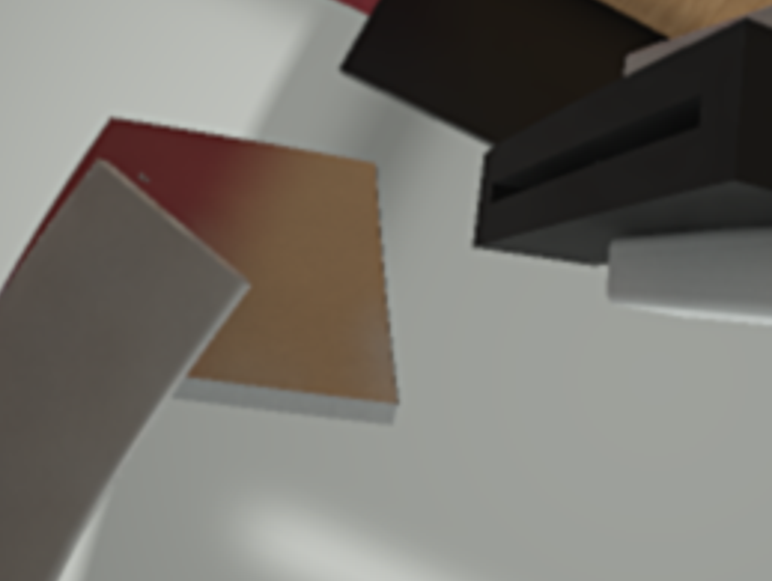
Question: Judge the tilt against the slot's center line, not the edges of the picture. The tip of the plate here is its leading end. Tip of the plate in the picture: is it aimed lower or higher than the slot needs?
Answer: lower

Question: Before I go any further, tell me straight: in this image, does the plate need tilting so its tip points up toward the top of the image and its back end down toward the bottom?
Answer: Yes

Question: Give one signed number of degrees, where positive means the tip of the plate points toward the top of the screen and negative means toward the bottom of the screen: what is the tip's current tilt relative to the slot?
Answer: -2

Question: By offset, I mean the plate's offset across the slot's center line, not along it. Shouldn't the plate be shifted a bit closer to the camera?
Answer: Yes

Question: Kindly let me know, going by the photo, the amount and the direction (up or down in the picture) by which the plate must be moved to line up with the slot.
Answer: Up, 17.2 mm

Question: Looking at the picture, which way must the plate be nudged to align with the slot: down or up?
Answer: Up

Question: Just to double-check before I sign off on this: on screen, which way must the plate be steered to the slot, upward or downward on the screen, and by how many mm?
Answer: Upward, 17.2 mm

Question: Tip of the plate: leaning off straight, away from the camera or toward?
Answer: Toward

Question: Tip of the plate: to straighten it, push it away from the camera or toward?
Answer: Away

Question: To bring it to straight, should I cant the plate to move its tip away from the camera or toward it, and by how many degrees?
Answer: Tip away from the camera, 4°
